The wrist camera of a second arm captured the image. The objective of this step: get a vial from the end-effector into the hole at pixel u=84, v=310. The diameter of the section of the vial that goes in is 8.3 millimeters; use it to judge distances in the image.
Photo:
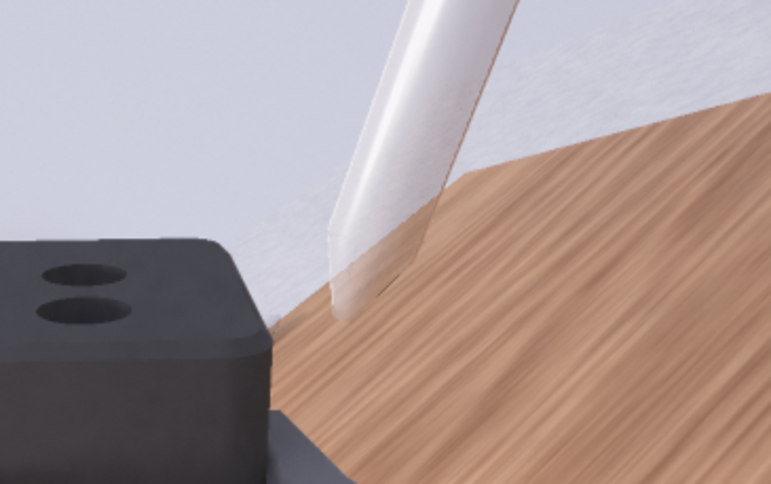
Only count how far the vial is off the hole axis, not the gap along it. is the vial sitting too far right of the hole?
yes
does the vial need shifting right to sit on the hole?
no
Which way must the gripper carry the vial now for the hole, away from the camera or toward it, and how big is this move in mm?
Away from the camera, 9.9 mm.
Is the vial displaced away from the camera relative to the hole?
No
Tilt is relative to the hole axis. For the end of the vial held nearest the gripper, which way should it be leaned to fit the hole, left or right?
left
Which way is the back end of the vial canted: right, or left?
It's canted right.
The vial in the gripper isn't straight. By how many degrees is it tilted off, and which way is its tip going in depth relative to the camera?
5°, tip away from the camera
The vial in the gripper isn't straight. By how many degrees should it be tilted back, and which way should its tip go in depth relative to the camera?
5°, tip toward the camera
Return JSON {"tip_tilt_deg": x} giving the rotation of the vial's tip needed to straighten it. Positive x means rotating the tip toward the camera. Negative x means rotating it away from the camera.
{"tip_tilt_deg": 5}
